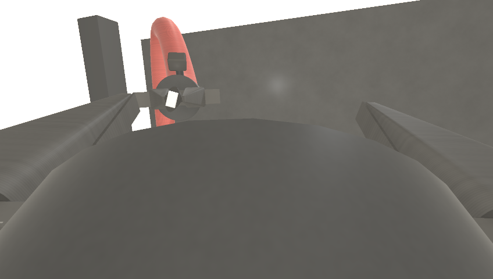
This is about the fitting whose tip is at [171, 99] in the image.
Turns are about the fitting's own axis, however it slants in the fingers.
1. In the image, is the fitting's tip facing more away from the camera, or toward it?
Toward

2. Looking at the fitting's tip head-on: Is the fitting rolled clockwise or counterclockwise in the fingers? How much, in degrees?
Clockwise, 18°
